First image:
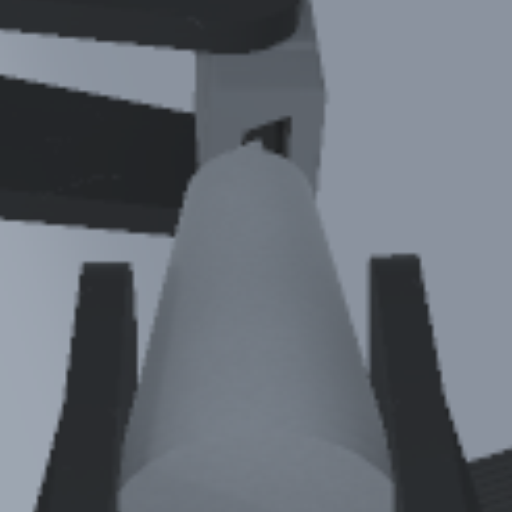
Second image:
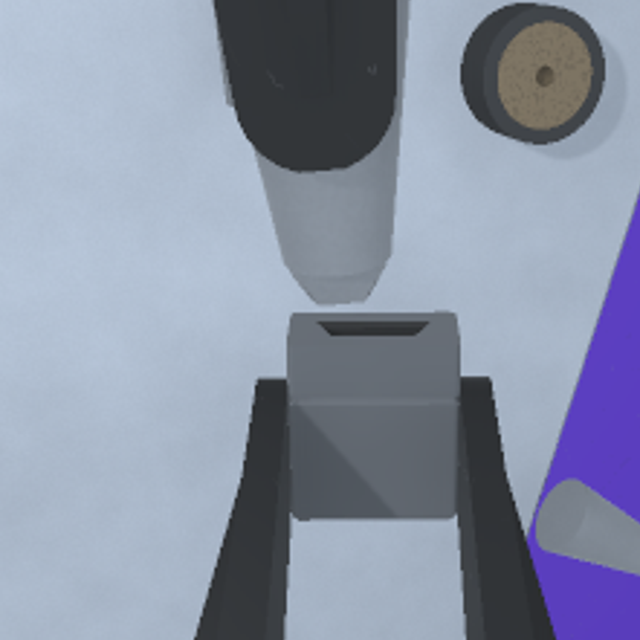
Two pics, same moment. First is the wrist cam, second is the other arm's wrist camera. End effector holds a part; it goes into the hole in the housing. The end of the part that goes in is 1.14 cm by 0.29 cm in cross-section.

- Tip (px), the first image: (248, 169)
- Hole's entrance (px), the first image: (263, 171)
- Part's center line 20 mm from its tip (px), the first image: (251, 298)
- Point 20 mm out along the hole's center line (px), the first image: (280, 307)
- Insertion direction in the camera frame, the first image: [-0.08, -0.68, 0.73]
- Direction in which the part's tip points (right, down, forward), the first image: [-0.03, -0.62, 0.78]
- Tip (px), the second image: (341, 301)
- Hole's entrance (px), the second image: (373, 328)
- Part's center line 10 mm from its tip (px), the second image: (334, 222)
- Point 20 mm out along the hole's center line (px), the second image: (372, 167)
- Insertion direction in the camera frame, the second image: [0.00, 0.91, 0.41]
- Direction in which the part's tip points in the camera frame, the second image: [0.07, 0.89, 0.46]
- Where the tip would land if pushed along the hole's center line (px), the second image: (342, 335)
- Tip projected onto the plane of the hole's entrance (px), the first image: (245, 141)
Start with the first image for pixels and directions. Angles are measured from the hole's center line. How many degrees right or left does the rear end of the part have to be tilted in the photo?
3° right.
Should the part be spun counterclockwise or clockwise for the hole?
Clockwise
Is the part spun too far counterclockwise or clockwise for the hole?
Counterclockwise
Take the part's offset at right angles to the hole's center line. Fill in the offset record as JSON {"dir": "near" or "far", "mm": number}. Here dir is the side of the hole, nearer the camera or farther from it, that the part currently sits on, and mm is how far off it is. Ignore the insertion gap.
{"dir": "near", "mm": 4}
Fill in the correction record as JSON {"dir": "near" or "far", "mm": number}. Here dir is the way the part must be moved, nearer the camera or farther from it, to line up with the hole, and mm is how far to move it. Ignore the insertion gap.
{"dir": "far", "mm": 4}
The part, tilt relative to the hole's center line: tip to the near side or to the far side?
Far side
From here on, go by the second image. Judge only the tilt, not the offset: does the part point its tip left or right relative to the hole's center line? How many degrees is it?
4 degrees right
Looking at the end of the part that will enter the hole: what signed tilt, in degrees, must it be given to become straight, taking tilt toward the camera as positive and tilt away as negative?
3°
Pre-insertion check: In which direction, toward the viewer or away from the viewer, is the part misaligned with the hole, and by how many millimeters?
Toward the viewer, 2 mm
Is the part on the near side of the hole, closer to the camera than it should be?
Yes
